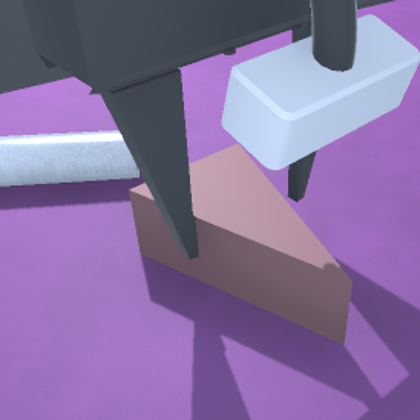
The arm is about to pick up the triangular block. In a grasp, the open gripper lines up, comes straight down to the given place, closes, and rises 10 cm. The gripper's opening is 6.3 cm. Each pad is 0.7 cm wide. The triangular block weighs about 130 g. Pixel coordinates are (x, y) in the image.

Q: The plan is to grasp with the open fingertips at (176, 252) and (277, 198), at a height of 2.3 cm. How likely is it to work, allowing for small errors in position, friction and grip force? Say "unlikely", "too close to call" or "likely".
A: likely
